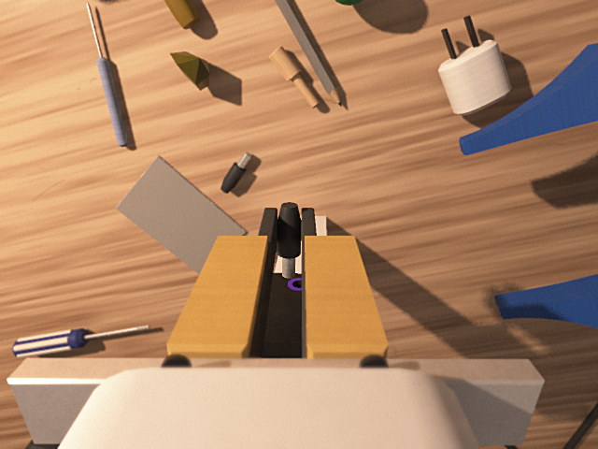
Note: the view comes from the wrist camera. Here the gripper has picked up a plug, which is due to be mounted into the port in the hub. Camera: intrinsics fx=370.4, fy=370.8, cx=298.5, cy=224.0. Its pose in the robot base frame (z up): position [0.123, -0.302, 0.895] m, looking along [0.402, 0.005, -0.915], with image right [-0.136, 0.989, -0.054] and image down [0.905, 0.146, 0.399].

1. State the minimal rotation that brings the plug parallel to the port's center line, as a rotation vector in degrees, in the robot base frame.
[0, 0, 1]
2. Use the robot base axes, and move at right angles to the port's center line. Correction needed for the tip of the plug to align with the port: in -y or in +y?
+y
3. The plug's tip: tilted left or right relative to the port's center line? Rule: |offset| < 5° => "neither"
neither
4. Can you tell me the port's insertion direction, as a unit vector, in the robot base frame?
[0.99, 0.14, 0.00]
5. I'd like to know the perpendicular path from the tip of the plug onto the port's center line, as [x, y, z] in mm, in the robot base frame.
[-0.6, 4.1, -4.8]
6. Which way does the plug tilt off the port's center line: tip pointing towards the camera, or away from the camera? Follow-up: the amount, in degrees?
0°
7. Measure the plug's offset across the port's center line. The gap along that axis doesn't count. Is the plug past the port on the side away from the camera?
No
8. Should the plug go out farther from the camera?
Yes
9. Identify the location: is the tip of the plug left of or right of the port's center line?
left
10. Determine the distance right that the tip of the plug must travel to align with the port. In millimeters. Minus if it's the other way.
4.5
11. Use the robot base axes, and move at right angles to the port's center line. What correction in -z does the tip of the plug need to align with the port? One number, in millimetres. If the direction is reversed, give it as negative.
4.8
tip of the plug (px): [288, 276]
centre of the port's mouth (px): [299, 284]
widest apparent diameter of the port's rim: 14 px
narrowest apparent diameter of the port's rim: 8 px
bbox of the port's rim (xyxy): [292, 280, 306, 288]
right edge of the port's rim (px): [306, 284]
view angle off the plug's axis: 58°
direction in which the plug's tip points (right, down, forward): [-0.02, 0.92, 0.40]
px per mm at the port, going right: 2.3
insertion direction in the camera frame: [0.00, 0.92, 0.40]
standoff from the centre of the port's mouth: 6.7 mm
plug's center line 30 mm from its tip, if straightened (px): [287, 209]
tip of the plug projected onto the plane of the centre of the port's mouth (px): [288, 290]
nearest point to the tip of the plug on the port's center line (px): [299, 270]
